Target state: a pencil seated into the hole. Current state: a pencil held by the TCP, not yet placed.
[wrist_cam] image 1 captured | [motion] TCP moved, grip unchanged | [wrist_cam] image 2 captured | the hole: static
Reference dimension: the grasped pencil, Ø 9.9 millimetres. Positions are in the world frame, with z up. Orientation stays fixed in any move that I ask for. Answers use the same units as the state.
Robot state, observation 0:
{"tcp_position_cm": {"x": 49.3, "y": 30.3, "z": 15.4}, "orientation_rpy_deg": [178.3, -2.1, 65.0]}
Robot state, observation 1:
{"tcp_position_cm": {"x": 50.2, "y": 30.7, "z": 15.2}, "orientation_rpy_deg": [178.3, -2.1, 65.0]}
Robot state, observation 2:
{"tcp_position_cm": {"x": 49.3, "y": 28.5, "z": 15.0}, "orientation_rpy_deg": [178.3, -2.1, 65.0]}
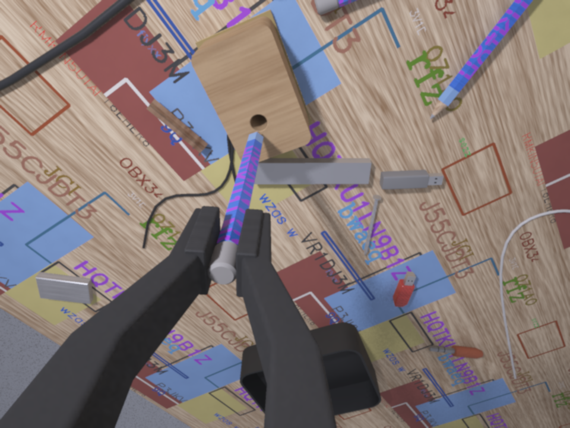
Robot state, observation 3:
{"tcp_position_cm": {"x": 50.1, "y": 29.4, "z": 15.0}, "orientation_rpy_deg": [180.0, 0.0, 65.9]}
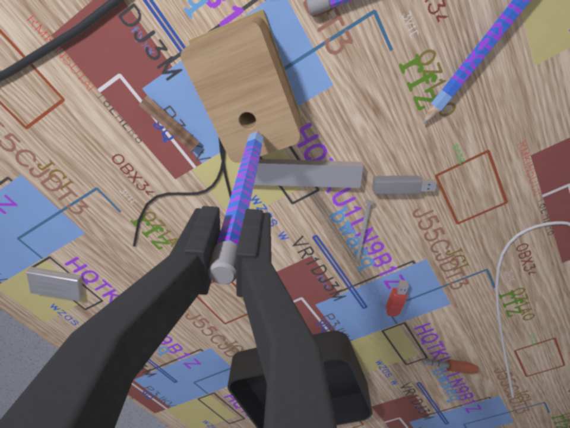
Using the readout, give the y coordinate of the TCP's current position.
29.4 cm
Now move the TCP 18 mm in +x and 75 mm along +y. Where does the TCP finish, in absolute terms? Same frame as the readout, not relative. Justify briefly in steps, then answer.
Now at {"x": 50.1, "y": 29.4, "z": 15.0}
Move by {"x": 1.8, "y": 7.5, "z": 0.0}
x: 50.1 + 1.8 = 51.9
y: 29.4 + 7.5 = 36.9
z: 15.0 + 0.0 = 15.0
So: {"x": 51.9, "y": 36.9, "z": 15.0}
